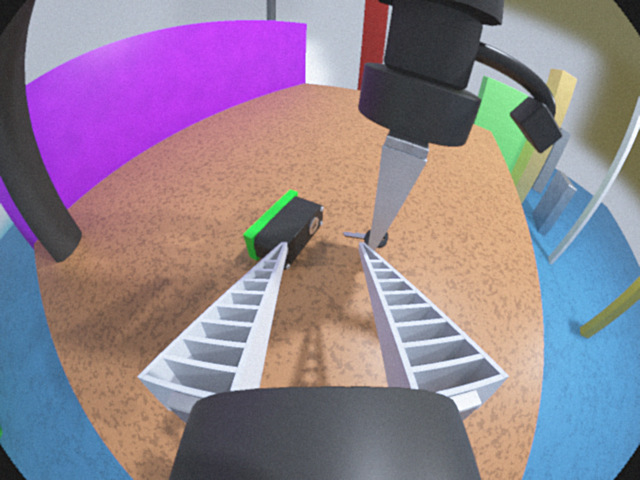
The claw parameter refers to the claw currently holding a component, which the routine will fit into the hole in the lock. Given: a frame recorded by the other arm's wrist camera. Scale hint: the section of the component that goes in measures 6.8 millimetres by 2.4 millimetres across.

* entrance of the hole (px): (314, 226)
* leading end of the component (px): (343, 233)
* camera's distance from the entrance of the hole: 24.6 cm
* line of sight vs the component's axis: 71 degrees
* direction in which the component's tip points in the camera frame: [-0.90, -0.14, 0.42]
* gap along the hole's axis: 32.1 mm
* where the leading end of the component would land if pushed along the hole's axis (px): (315, 222)
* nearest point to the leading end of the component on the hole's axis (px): (342, 237)

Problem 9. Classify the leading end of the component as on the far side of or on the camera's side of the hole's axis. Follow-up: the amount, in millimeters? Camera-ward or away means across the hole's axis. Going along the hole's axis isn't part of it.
Hard to tell from this view: somewhere between 7.0 mm to the camera's side and 7.0 mm to the far side. A closer look or another angle would help.

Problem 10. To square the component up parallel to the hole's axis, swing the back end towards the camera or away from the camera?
away

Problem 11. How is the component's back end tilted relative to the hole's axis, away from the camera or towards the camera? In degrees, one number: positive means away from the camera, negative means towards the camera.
-8

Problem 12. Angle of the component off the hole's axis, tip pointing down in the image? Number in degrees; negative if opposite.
13

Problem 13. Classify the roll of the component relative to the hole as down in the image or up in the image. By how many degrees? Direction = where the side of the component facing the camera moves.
Unclear from this view: somewhere between 60 degrees up and 9 degrees down. I'd look again from closer, or from another side.
